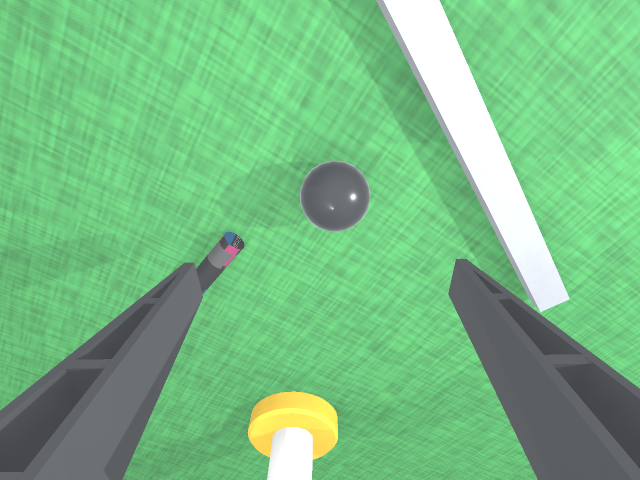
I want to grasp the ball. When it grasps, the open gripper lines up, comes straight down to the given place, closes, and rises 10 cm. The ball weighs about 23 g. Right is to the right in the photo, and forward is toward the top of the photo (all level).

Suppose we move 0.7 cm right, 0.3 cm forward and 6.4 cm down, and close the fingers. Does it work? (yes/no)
no

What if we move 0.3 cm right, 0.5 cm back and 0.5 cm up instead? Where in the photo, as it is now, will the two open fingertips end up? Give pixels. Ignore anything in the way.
(203, 299) and (461, 296)

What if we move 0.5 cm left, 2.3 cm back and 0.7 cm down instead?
(201, 315) and (422, 313)

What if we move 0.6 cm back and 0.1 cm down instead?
(202, 290) and (447, 286)

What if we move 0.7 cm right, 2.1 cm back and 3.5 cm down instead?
(243, 273) and (431, 270)
